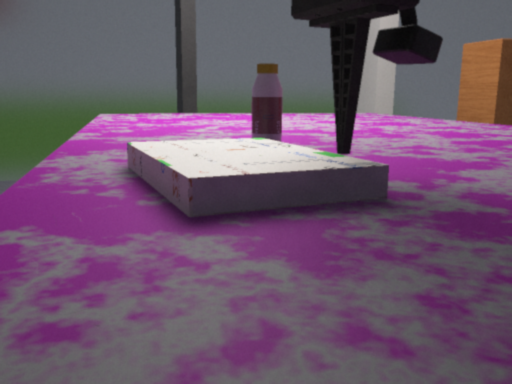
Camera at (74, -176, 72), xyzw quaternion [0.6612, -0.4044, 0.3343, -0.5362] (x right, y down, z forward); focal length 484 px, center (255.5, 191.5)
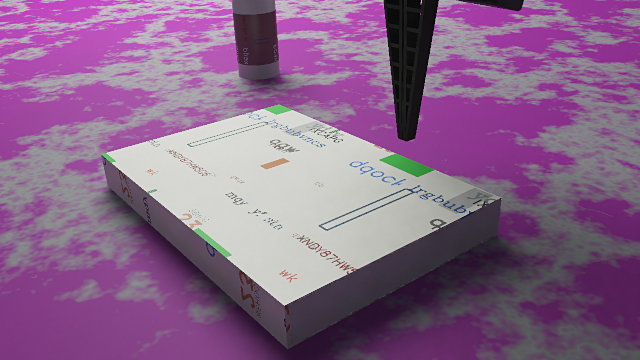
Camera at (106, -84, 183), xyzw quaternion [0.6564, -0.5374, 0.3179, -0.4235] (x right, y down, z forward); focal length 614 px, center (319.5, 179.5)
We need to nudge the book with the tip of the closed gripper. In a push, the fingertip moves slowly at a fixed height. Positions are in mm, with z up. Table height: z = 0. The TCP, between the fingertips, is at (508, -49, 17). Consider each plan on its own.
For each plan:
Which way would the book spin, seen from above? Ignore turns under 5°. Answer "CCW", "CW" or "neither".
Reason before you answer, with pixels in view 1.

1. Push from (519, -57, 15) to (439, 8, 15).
Center of mass: (236, 165)
Path: (355, 155) to (255, 160)
Looking along the push, its line passes 2 mm left of the center of mass.
That leaves almost no lever to turn it.
Answer: neither

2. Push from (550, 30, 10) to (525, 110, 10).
Center of mass: (236, 165)
Path: (283, 151) to (207, 149)
Looking along the push, its line passes 120 mm right of the center of mass.
Pushing on the right turns it counterclockwise.
Answer: CCW

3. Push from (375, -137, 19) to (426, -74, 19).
Center of mass: (236, 165)
Path: (422, 185) to (344, 166)
Looking along the push, its line passes 59 mm right of the center of mass.
Pushing on the right turns it counterclockwise.
Answer: CCW

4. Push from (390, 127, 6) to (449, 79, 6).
Center of mass: (236, 165)
Path: (108, 168) to (192, 163)
Looking along the push, its line passes 59 mm left of the center of mass.
Pushing on the left turns it clockwise.
Answer: CW

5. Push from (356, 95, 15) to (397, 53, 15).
Center of mass: (236, 165)
Path: (107, 165) to (182, 163)
Looking along the push, its line passes 1 mm left of the center of mass.
That leaves almost no lever to turn it.
Answer: neither
